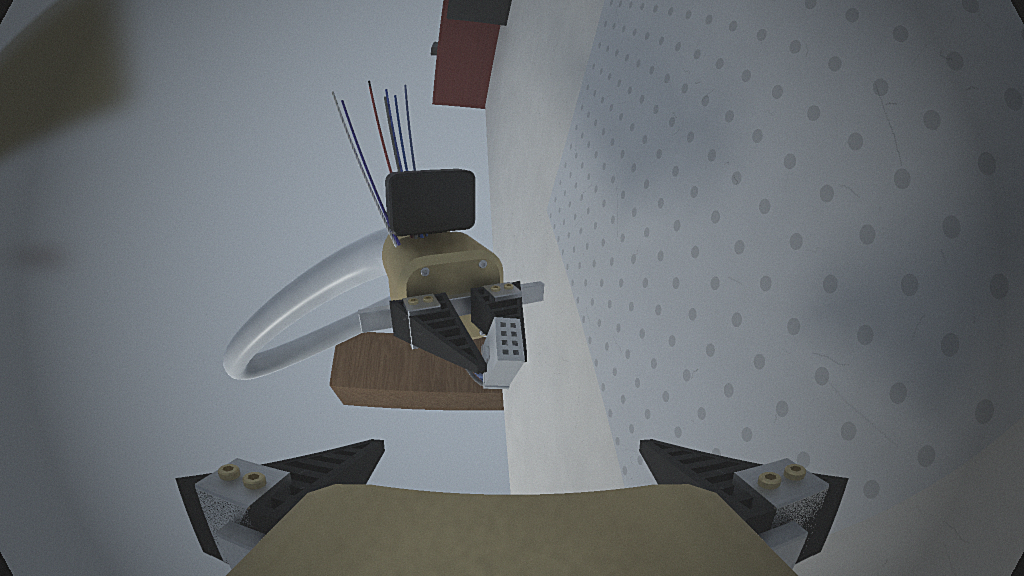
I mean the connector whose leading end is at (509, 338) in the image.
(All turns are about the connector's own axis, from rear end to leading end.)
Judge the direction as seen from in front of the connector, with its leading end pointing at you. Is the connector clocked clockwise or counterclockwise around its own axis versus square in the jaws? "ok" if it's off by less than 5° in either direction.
Clockwise

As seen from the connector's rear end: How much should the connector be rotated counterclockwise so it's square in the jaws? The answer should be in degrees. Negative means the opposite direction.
-16.8

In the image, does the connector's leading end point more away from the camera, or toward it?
Toward

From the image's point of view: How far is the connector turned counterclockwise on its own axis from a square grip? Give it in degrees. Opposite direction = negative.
-16.8

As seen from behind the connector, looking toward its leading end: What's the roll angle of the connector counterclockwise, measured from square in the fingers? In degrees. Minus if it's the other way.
16.8
